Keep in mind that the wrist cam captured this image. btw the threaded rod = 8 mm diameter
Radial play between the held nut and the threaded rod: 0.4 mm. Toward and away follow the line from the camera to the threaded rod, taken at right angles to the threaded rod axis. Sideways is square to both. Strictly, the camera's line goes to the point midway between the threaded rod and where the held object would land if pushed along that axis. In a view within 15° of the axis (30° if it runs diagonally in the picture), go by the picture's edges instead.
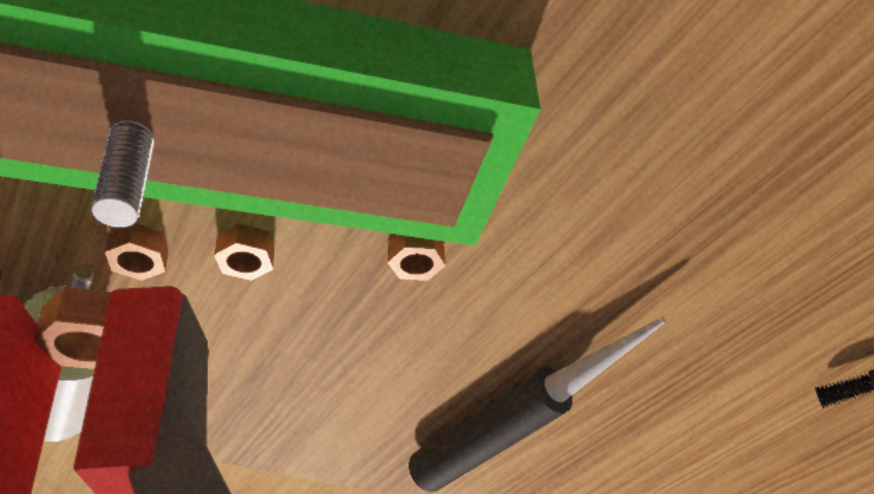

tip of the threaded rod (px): (114, 213)
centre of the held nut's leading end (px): (92, 311)
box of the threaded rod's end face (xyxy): [91, 198, 137, 227]
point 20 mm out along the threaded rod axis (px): (93, 306)
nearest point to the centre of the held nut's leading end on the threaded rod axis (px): (92, 311)
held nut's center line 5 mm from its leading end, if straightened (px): (86, 337)
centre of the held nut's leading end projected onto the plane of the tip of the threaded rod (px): (114, 213)
